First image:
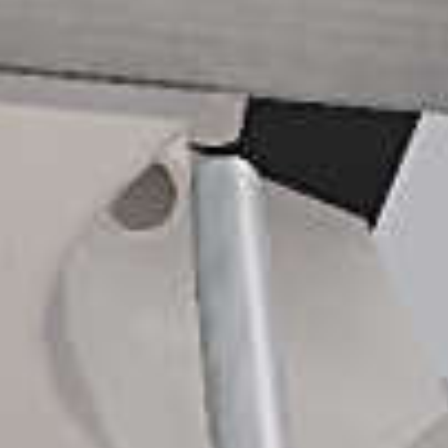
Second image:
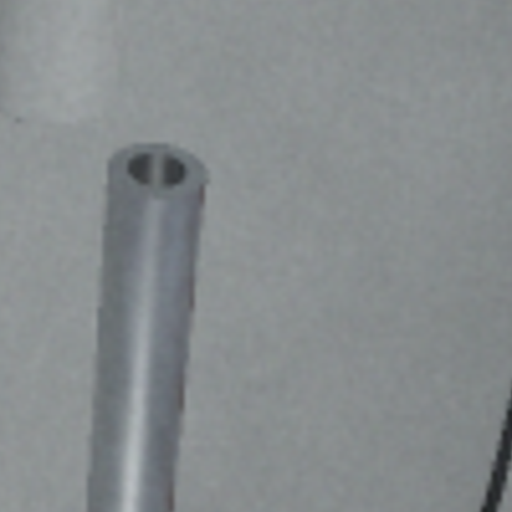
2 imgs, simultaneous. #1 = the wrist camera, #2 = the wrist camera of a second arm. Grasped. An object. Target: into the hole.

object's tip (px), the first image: [224, 191]
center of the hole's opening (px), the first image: [139, 194]
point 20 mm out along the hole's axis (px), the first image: [138, 299]
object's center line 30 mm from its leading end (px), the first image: [246, 400]
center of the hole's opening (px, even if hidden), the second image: [46, 99]
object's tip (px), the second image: [156, 169]
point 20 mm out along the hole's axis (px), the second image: [30, 316]
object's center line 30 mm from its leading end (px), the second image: [134, 450]
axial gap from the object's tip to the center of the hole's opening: 4 mm
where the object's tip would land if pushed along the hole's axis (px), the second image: [162, 119]
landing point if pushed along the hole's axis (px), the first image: [223, 170]
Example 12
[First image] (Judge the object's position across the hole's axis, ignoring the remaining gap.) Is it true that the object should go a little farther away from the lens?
Yes
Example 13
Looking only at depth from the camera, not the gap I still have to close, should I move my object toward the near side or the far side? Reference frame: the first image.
Toward the far side.
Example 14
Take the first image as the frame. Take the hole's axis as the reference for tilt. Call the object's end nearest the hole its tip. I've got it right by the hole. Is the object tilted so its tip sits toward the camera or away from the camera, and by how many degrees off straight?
Tip toward the camera, 8°
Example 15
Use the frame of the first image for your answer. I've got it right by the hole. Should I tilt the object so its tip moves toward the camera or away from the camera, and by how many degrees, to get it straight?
Tip away from the camera, 8°
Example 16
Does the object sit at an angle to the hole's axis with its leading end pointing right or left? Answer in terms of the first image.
left
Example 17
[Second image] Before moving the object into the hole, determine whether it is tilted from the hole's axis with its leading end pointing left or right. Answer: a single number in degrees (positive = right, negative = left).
-1
